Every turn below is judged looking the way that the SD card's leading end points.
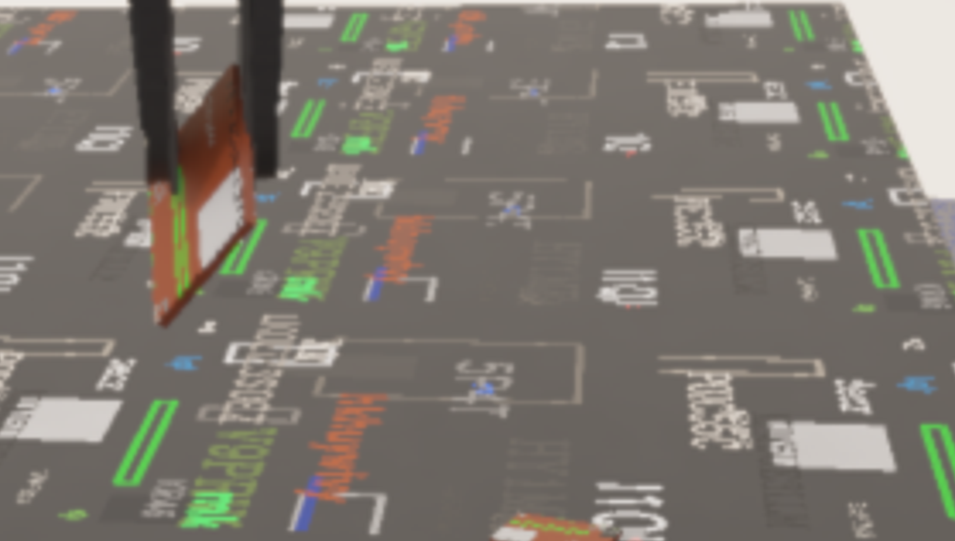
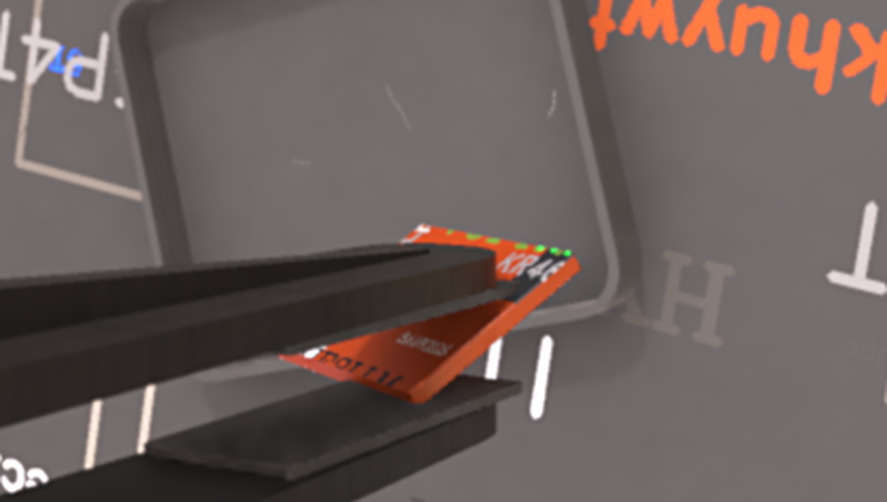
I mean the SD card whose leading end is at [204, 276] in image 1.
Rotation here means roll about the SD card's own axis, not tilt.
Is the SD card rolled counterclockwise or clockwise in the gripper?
counterclockwise
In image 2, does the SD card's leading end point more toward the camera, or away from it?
away
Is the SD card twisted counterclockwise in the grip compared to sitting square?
yes
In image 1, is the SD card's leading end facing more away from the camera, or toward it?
toward
